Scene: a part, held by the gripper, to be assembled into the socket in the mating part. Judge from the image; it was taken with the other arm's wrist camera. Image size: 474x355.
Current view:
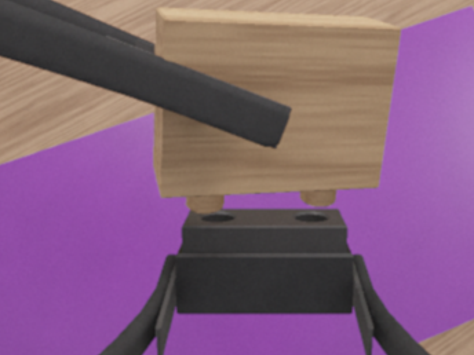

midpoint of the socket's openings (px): [264, 216]
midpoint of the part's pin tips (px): [262, 203]
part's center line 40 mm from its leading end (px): [277, 22]
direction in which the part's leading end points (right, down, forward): [-0.07, 0.96, 0.29]
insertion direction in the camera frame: [0.00, 0.99, 0.12]
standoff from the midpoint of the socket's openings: 12.2 mm
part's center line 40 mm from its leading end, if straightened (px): [262, 20]
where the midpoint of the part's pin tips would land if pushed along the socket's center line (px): [262, 256]

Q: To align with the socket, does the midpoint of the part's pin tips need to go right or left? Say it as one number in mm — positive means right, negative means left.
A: 0.5

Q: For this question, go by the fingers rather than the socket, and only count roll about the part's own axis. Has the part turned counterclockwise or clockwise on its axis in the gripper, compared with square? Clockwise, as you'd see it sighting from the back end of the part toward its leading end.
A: counterclockwise

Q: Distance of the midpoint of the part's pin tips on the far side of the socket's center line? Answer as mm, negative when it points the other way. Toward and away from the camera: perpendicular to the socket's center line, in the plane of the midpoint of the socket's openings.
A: -31.2

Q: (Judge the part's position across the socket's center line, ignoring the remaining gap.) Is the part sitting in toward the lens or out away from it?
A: in

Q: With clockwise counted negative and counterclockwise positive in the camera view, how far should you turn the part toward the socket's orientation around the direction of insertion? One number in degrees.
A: -16°

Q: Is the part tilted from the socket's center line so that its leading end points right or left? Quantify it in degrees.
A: left, 4°

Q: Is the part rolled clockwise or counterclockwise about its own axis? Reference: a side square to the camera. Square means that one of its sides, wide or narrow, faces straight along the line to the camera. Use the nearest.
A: counterclockwise

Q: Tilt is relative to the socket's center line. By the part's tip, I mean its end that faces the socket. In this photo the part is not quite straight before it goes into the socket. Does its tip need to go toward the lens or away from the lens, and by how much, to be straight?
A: Toward the lens, 10°
